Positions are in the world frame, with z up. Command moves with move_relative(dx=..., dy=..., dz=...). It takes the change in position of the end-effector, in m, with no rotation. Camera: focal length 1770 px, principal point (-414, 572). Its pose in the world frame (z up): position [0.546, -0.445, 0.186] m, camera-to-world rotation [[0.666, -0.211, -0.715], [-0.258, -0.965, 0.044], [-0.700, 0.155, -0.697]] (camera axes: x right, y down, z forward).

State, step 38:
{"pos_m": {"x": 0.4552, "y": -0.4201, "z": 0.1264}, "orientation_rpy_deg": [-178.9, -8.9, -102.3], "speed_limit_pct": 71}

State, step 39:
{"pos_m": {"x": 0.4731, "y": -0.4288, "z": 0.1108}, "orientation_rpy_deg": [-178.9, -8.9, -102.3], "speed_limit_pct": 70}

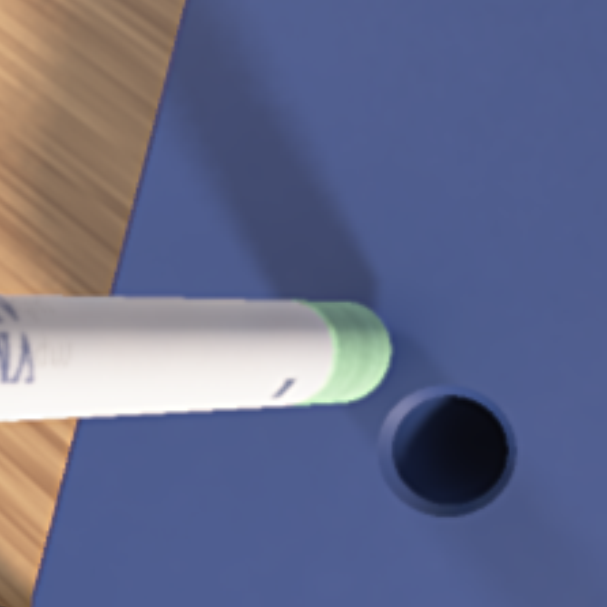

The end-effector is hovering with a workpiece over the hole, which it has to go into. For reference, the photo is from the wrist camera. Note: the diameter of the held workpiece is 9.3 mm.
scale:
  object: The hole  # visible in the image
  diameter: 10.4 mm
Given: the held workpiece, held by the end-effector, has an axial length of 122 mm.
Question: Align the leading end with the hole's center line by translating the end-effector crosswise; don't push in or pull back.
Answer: move_relative(dx=0.0050, dy=-0.0115, dz=0.0000)
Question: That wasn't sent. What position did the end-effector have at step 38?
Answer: {"x": 0.4552, "y": -0.4201, "z": 0.1264}
